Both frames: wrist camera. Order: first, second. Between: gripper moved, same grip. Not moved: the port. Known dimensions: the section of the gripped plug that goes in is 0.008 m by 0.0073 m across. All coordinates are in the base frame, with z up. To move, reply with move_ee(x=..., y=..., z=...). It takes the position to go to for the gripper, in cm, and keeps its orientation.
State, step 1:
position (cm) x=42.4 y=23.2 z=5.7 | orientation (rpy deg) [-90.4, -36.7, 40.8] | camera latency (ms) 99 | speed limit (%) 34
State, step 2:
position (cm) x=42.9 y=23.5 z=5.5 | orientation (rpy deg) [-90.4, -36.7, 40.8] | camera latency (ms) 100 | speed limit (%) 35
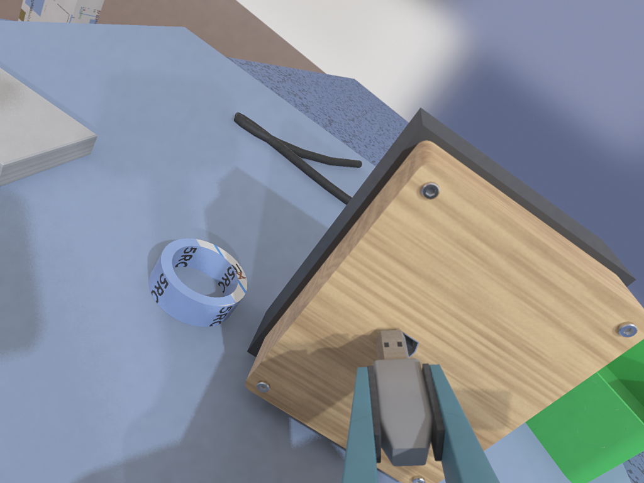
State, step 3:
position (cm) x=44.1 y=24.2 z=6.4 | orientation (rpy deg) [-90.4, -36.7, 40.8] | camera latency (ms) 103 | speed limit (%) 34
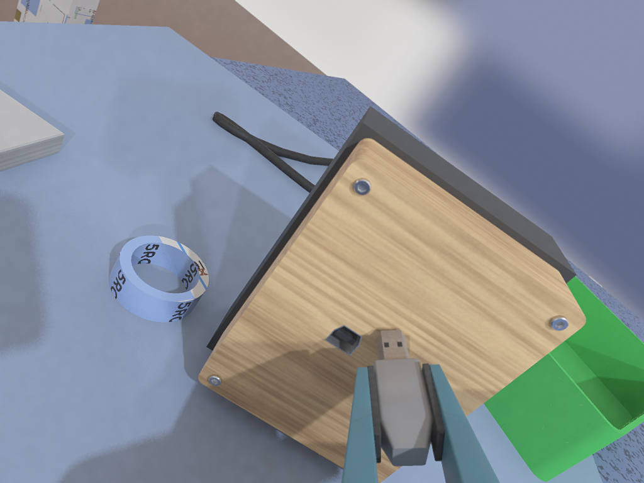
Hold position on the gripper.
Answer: move_ee(x=44.1, y=24.2, z=6.4)
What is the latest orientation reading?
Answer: [-90.4, -36.7, 40.8]
